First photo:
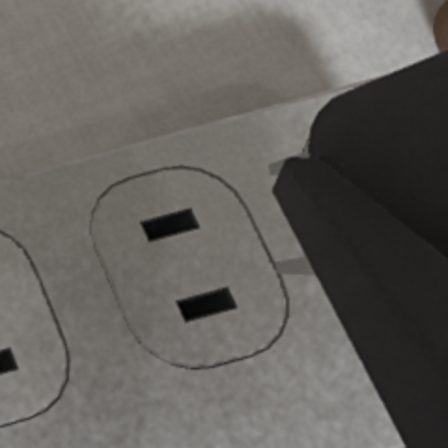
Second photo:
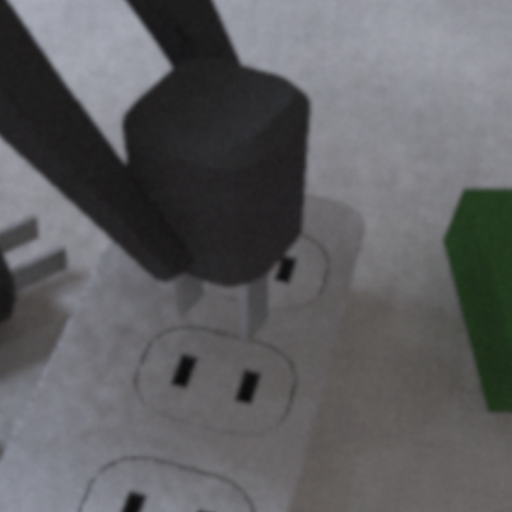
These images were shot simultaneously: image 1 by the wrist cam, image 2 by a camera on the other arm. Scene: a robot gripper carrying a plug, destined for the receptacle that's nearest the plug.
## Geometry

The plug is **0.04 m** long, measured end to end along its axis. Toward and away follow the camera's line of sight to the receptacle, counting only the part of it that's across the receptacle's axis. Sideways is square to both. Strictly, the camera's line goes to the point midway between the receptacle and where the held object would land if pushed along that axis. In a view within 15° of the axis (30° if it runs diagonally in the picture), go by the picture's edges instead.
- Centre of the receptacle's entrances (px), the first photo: [188, 264]
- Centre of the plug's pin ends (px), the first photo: [295, 219]
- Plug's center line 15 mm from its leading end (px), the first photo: [388, 197]
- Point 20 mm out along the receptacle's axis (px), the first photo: [270, 227]
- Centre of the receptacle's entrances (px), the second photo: [215, 378]
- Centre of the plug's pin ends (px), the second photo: [221, 318]
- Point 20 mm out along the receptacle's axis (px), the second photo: [226, 303]
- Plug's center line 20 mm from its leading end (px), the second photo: [218, 221]
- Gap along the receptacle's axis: 19.9 mm
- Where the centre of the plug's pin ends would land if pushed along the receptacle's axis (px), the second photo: [211, 392]
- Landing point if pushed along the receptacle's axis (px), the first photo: [210, 257]

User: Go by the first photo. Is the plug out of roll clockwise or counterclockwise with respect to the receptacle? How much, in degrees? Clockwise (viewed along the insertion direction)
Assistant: Clockwise, 18°

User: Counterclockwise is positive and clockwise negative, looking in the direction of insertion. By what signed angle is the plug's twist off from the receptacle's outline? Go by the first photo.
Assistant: -18°

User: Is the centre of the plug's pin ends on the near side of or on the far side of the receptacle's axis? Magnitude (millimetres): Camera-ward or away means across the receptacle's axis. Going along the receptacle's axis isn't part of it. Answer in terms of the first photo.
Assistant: Far side, 3.5 mm

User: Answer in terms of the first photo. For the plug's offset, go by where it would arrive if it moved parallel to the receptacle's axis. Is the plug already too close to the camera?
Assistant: No
